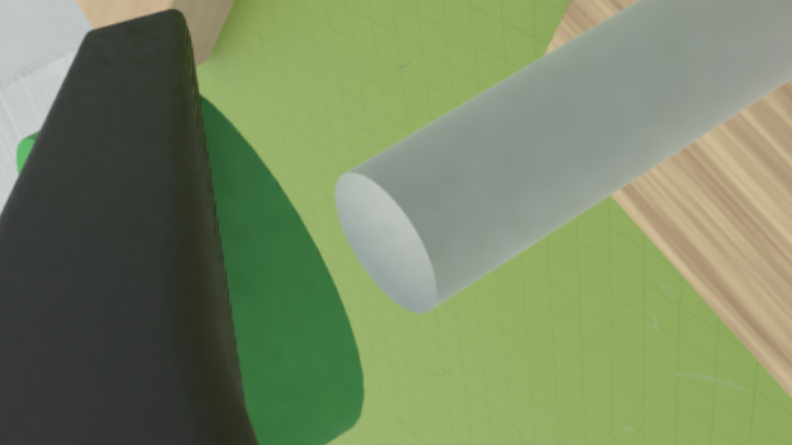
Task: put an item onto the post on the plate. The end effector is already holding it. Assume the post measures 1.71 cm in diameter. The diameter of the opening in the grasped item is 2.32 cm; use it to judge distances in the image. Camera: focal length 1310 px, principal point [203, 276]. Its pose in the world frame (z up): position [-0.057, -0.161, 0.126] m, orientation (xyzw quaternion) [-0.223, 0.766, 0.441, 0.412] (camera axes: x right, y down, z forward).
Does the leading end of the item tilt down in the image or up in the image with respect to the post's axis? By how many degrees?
0°

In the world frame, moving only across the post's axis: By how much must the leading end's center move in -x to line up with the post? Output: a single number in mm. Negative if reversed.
4

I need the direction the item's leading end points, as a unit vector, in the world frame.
[-0.01, 0.00, -1.00]

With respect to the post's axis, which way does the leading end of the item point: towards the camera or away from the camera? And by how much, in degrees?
0°

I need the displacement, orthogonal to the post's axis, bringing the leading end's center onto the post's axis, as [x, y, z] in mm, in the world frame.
[-3.8, 7.3, 0.0]

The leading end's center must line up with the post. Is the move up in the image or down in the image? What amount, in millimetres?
down, 7 mm

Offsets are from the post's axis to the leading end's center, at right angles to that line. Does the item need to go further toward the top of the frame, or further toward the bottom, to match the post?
Further toward the bottom

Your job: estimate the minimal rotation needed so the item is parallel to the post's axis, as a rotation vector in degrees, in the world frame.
[0, -1, 0]

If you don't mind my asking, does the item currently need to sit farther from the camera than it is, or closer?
farther
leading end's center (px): [242, 254]
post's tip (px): [384, 243]
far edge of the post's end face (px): [357, 257]
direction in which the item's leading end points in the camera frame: [0.83, -0.49, 0.26]
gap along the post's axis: 16 mm
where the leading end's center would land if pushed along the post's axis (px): [368, 180]
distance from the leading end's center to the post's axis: 8 mm
